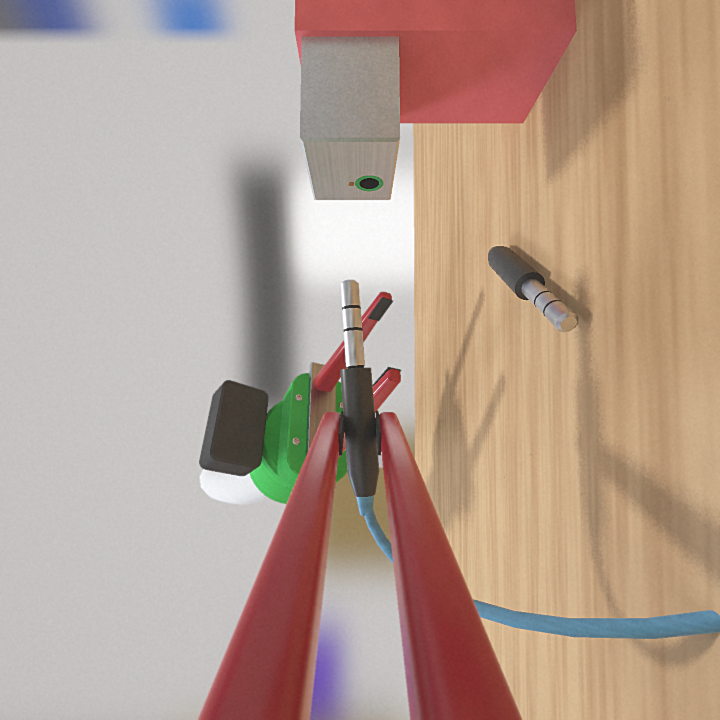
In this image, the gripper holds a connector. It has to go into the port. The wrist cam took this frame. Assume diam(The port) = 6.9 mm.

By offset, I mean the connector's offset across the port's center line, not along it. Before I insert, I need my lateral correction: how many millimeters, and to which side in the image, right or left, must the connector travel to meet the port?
6.9 mm, right
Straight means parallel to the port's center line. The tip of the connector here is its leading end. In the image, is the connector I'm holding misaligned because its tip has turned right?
No
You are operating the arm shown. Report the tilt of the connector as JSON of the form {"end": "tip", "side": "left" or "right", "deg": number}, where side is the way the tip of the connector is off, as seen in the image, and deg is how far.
{"end": "tip", "side": "left", "deg": 4.3}
